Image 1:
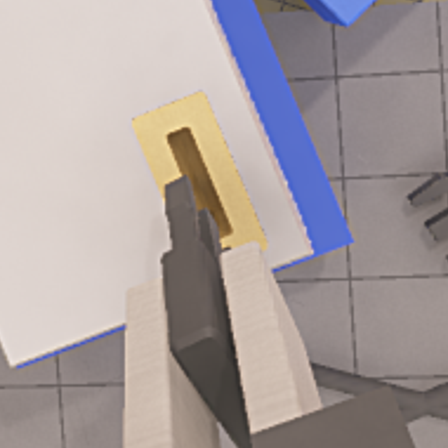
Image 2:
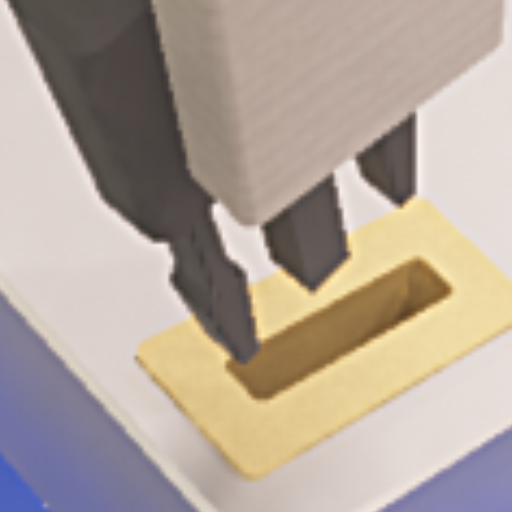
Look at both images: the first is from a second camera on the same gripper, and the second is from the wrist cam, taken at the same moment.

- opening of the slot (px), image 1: (199, 184)
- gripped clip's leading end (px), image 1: (200, 220)
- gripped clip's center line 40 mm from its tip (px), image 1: (227, 367)
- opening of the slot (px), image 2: (342, 326)
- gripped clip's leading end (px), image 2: (311, 261)
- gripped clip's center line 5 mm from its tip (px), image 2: (303, 231)
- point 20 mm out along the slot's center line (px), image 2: (384, 169)
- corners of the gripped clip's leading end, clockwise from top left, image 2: (201, 331), (377, 157), (419, 191), (243, 367)
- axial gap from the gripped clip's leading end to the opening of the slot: 10.3 mm
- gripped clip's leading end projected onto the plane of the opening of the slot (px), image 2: (294, 337)
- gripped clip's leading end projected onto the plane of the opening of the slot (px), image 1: (201, 207)
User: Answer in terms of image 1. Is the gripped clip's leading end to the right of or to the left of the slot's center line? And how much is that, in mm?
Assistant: right, 0.5 mm
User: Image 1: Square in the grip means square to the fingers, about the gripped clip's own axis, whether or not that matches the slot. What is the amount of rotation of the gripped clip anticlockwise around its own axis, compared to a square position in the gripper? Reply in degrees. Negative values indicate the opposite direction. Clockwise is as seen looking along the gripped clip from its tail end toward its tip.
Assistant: 5
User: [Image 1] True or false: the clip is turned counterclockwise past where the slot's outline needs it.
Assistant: True
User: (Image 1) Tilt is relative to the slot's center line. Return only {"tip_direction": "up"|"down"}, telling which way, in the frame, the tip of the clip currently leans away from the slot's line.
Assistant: {"tip_direction": "up"}
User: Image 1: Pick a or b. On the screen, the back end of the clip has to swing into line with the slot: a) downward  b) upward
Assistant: b
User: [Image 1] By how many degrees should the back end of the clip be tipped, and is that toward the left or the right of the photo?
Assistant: 8°, toward the left.
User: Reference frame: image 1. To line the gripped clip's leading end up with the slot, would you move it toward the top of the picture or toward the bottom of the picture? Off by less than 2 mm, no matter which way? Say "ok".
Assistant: up
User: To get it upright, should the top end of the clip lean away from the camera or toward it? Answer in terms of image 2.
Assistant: away
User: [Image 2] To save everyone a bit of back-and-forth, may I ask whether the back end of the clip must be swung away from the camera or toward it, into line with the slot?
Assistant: Away
